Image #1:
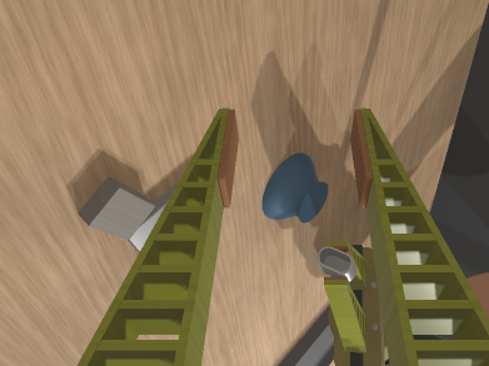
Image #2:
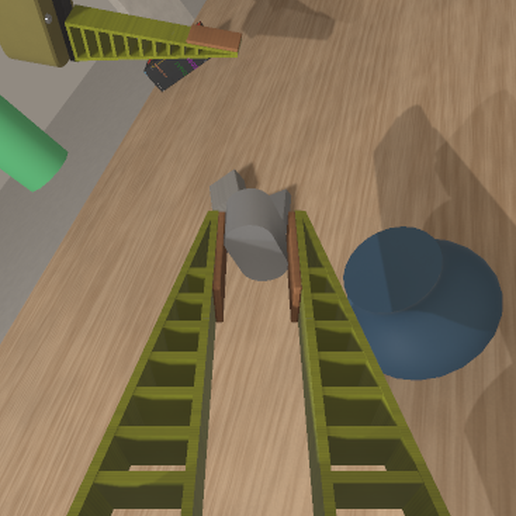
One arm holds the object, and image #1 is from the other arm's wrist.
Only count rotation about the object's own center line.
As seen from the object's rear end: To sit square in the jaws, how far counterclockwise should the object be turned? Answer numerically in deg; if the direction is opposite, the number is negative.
-24

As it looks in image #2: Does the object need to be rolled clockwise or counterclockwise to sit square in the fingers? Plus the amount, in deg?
Clockwise, 24°

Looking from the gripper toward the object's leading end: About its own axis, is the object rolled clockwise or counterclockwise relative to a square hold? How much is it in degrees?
Counterclockwise, 24°

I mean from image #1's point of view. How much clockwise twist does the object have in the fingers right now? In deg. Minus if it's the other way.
24
